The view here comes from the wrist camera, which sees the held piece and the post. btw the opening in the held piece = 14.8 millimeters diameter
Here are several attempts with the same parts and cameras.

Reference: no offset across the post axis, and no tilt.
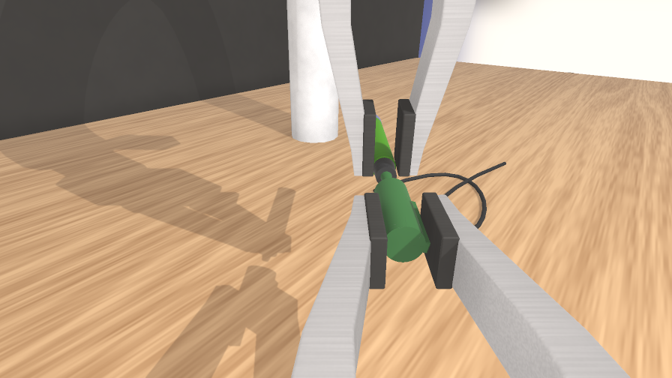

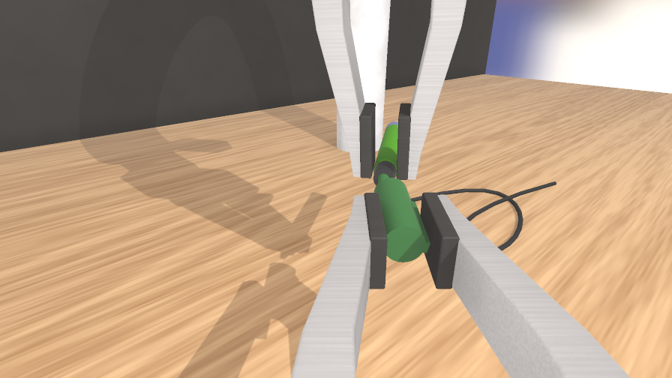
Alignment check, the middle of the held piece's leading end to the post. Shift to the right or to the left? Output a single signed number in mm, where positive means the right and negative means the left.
-5.2

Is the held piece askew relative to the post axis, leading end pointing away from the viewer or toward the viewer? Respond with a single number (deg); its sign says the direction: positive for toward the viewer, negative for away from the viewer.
1

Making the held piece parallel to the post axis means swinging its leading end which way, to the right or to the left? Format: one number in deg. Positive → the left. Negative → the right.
-11

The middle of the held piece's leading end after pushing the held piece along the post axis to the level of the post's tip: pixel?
(391, 183)
